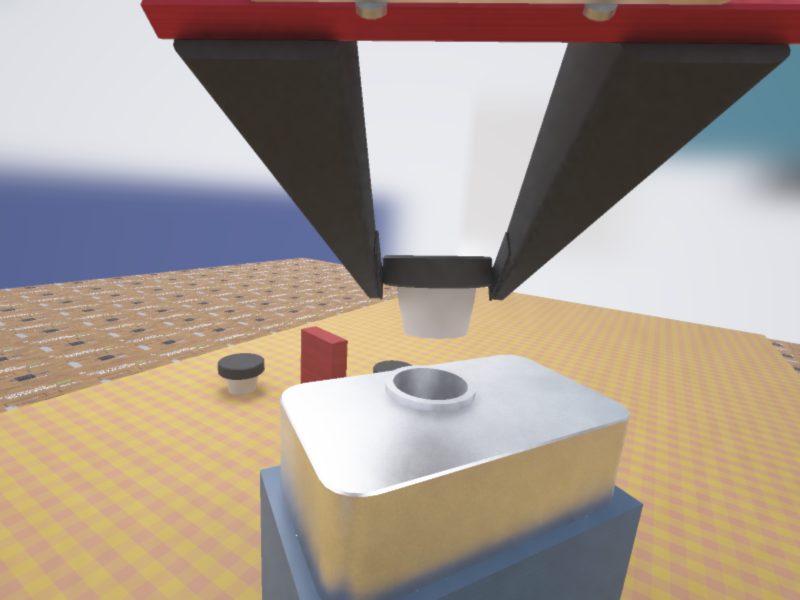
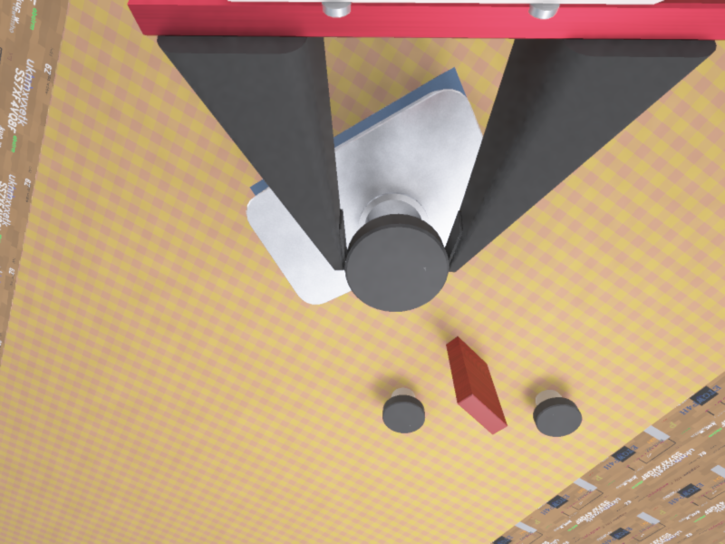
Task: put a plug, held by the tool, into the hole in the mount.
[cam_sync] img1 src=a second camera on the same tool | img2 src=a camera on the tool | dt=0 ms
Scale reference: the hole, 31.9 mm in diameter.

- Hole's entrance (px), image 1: (430, 382)
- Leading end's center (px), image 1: (435, 332)
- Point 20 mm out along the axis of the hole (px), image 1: (434, 337)
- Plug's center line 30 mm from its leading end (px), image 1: (436, 258)
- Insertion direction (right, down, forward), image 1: [-0.07, 0.97, 0.24]
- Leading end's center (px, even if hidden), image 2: (393, 238)
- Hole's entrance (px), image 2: (393, 228)
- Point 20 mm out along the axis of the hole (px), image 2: (393, 241)
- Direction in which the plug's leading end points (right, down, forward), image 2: [0.01, -0.55, 0.84]
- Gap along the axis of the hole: 23 mm
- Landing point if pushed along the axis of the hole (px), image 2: (393, 223)
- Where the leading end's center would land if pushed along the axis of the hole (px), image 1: (430, 385)
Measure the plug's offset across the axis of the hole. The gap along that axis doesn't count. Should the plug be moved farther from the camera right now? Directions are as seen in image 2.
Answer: Yes
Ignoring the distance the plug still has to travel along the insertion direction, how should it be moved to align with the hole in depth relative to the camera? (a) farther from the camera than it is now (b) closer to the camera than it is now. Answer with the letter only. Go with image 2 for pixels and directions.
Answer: a
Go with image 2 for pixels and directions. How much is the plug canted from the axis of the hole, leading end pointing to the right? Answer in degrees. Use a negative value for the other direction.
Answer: -3
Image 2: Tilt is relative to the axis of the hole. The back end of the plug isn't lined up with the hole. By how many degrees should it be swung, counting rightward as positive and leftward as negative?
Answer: -3°
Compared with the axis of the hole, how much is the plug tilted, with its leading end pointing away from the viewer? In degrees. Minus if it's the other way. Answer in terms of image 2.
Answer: -8
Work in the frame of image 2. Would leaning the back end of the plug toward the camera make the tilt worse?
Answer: No
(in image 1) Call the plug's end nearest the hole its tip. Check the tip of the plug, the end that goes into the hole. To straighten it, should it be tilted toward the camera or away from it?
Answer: Away from it
